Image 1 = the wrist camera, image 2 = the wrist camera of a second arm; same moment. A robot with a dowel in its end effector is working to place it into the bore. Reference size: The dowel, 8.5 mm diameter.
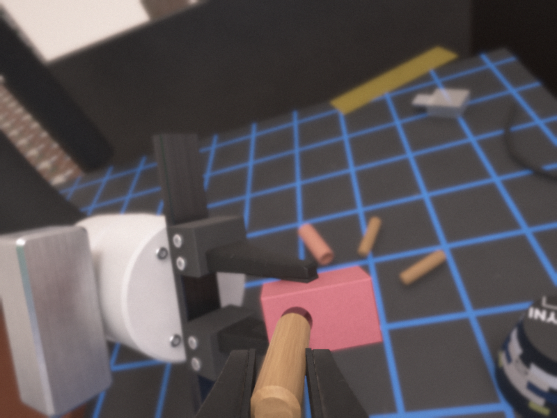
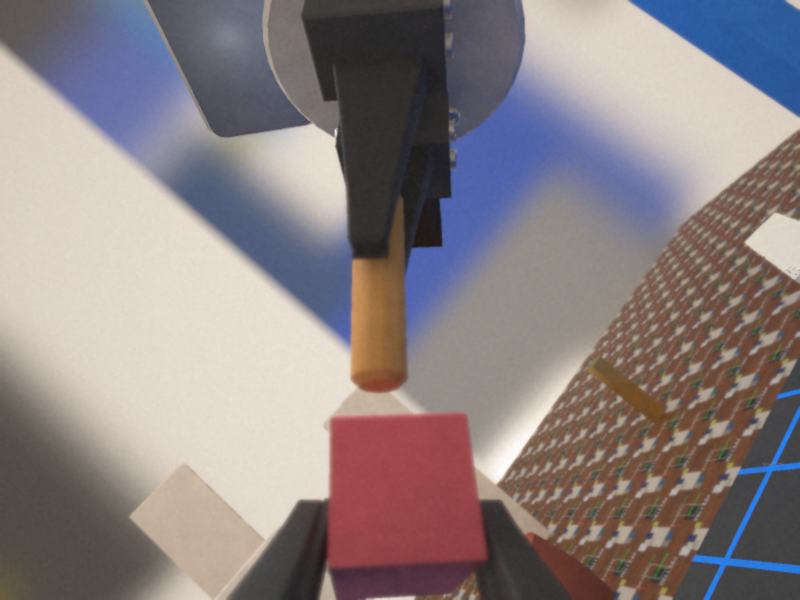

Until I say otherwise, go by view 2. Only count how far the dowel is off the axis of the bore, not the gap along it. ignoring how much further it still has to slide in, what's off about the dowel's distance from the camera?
it's too close

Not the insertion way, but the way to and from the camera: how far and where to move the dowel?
0.9 mm farther from the camera

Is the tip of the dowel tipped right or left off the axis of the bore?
Left

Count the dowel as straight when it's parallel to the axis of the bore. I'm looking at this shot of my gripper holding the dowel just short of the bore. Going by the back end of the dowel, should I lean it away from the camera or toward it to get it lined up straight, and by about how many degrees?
Away from the camera, 7.8°

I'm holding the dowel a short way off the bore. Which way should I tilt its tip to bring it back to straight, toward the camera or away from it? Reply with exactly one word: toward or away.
toward
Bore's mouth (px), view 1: (296, 322)
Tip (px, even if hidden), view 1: (293, 328)
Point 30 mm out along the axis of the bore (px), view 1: (303, 376)
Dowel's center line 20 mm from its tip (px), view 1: (284, 368)
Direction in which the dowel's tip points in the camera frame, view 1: [0.13, -0.09, 0.99]
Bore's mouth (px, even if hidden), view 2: (390, 436)
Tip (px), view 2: (379, 386)
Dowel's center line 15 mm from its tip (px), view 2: (378, 296)
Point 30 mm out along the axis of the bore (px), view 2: (381, 268)
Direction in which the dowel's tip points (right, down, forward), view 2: [0.02, 0.89, -0.45]
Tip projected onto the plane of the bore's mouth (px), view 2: (381, 434)
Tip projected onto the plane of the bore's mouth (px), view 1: (292, 318)

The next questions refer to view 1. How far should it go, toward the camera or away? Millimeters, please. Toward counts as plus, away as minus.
-1.3 mm

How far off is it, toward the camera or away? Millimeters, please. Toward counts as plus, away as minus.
+1.3 mm

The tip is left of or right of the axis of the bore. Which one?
Left

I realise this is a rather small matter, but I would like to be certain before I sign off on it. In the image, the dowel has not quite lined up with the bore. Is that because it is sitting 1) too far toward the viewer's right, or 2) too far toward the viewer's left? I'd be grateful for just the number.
2
